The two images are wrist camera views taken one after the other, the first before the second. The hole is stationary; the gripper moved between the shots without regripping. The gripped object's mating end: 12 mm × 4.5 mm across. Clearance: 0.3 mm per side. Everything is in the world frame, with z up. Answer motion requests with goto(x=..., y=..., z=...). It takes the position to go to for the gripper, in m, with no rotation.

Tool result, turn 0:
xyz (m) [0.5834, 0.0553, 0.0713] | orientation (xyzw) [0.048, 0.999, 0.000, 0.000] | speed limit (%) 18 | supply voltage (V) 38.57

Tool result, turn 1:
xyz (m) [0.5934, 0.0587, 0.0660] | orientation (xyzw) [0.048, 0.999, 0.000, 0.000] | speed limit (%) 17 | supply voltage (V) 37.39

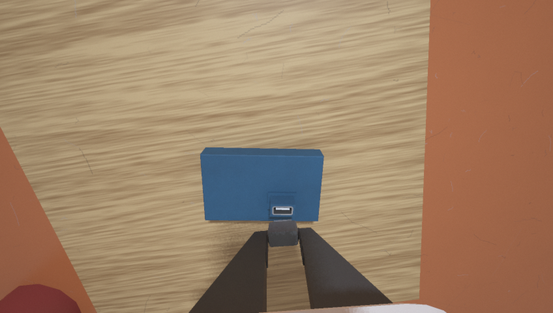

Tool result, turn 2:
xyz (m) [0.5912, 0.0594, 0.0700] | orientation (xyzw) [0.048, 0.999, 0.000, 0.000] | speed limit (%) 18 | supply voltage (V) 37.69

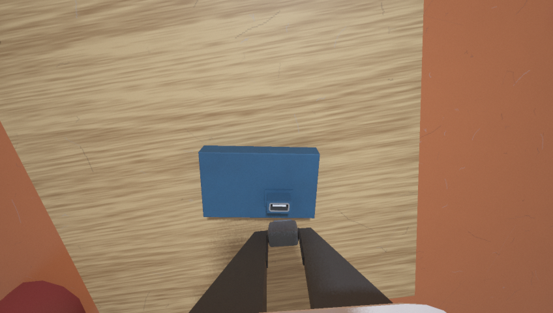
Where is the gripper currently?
[0.5912, 0.0594, 0.0700]
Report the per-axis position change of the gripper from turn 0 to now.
[0.0078, 0.0041, -0.0013]
